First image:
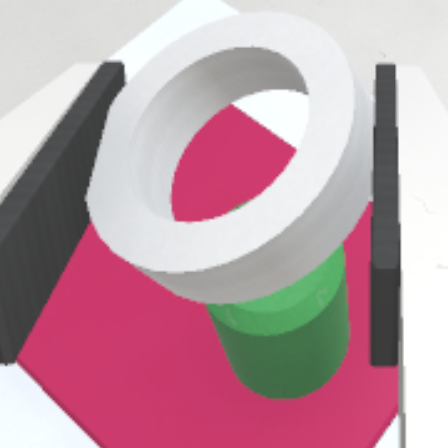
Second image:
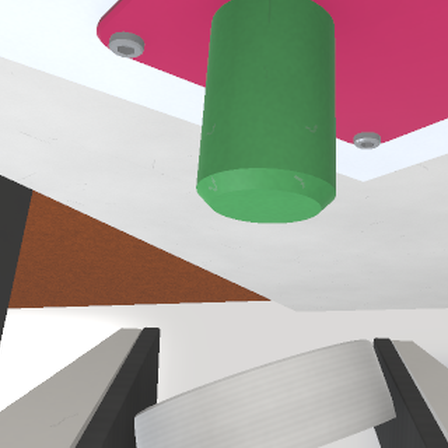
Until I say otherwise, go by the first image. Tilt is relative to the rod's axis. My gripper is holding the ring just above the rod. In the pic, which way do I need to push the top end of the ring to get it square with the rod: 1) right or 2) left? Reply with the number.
1

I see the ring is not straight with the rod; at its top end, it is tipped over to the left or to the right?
It is tipped to the left.

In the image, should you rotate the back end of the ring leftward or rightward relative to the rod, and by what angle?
Rightward, 19°
